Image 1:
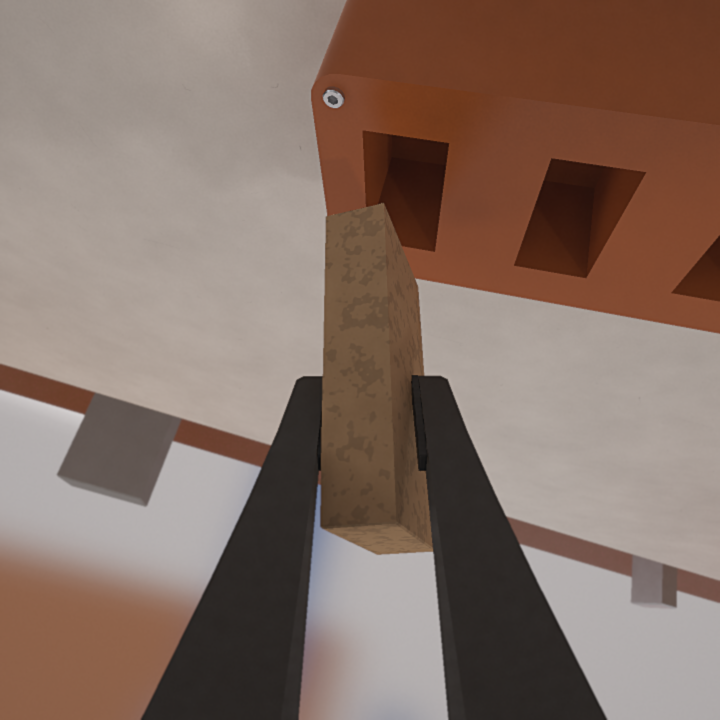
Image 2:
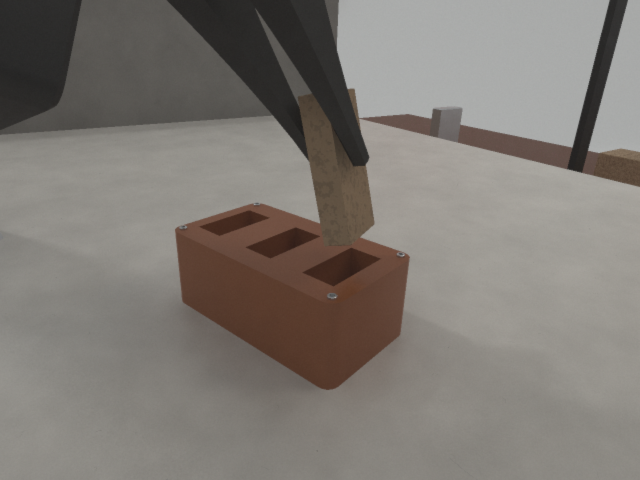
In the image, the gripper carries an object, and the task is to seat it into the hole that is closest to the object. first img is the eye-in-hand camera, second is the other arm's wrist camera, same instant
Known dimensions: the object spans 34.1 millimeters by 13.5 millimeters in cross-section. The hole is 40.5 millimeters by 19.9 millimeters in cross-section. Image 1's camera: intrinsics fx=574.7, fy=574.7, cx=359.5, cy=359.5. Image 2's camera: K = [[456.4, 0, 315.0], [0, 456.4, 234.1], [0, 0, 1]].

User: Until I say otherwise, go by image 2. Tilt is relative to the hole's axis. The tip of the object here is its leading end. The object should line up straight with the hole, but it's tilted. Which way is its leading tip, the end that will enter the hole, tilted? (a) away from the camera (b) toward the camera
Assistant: b
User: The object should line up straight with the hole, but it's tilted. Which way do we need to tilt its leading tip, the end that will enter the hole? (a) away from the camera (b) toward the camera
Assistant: a
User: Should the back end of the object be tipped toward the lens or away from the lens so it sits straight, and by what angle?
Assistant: Toward the lens, 7.6°
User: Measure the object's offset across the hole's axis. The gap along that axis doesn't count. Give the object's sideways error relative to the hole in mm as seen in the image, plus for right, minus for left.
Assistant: +3.0 mm
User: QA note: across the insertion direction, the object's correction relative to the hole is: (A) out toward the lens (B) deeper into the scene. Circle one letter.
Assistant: B
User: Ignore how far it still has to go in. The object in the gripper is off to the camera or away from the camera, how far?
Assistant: To the camera, 0.9 mm.
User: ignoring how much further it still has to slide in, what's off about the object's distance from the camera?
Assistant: it's too close
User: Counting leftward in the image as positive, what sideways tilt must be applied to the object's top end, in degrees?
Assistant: -12.4°
